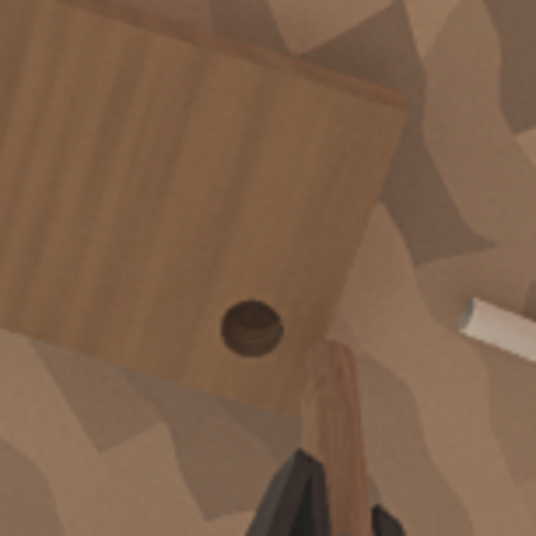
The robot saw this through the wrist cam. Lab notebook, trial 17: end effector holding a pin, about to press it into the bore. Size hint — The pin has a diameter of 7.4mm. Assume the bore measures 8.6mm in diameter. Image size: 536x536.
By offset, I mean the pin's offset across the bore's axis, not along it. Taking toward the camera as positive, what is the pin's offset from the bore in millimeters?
-4.1 mm

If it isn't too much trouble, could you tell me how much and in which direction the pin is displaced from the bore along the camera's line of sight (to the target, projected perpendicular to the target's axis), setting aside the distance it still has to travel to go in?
4.1 mm away from the camera
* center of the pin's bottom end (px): [328, 365]
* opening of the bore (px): [251, 329]
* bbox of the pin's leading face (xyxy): [301, 340, 356, 389]
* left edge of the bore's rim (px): [220, 328]
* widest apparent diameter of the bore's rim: 63 px
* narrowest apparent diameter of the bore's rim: 57 px
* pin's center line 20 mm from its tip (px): [332, 438]
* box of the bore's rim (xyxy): [220, 300, 283, 358]
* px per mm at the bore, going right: 7.4
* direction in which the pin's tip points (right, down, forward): [0.06, -0.28, 0.96]
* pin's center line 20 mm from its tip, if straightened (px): [332, 438]
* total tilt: 0 degrees
